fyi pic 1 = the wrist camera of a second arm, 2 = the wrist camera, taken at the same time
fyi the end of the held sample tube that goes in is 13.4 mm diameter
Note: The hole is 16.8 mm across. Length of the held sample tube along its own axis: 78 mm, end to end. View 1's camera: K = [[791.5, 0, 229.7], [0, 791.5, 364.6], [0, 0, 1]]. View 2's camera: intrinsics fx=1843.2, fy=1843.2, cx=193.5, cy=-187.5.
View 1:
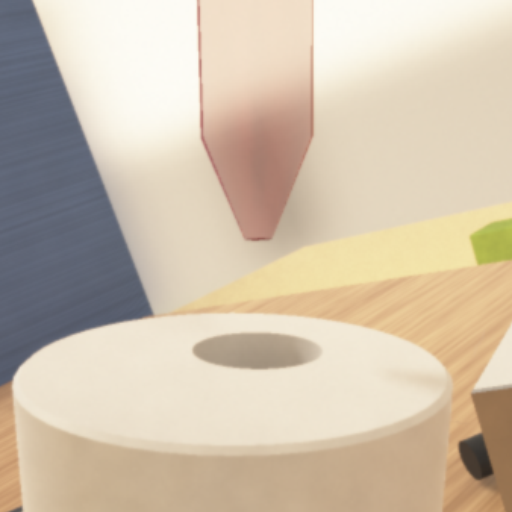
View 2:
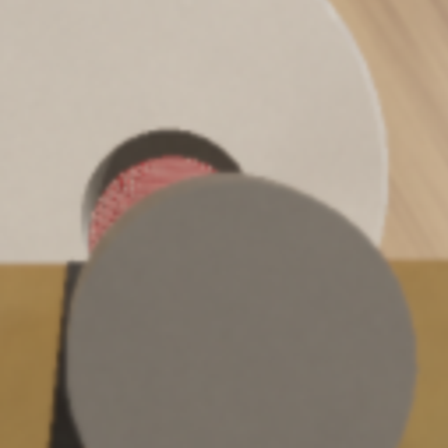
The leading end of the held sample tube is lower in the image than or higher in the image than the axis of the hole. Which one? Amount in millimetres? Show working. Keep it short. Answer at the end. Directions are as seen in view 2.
Tip at [164, 229], hole at [168, 218]
Gap along the axis ≈ 14.1 mm
Pushed straight in, it lands at [167, 217]
Its miss has a component of 0.4 px toward the top of the picture
Scale that way ≈ 10.73 px/mm
Offset = 0.4 / 10.73 = 0.0 mm
Answer: 0.0 mm
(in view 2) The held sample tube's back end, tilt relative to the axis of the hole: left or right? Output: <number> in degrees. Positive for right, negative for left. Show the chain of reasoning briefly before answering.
Tip at [164, 229]
50 mm back along its center line: [201, 292]
If it were straight, that would be at [145, 297]
The difference has a component of 56.2 px right
At about 16.46 px/mm, that's 56.2 / 16.46 = 3.4 mm
Its back end leans asin(3.4 / 50) = 4° that way, so its tip points left
Answer: 4
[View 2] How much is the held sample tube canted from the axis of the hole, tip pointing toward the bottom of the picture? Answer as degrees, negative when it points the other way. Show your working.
Tip at [164, 229]
50 mm back along its center line: [201, 292]
If it were straight, that would be at [145, 297]
The difference has a component of 4.6 px toward the top of the picture
At about 16.9 px/mm, that's 4.6 / 16.9 = 0.3 mm
Its back end leans asin(0.3 / 50) = 0° that way
Answer: 0
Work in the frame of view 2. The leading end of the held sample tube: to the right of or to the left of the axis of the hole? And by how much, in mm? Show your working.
Tip at [164, 229], hole at [168, 218]
Gap along the axis ≈ 14.1 mm
Pushed straight in, it lands at [167, 217]
Its miss has a component of 0.3 px left
Scale that way ≈ 10.51 px/mm
Offset = 0.3 / 10.51 = 0.0 mm
Answer: 0.0 mm
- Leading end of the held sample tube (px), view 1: [258, 239]
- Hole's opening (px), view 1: [257, 349]
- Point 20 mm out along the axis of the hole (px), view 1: [258, 190]
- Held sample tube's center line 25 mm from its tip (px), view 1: [255, 20]
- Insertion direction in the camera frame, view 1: [0.00, 0.95, 0.30]
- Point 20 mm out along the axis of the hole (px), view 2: [163, 235]
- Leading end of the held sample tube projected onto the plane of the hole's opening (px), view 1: [257, 349]
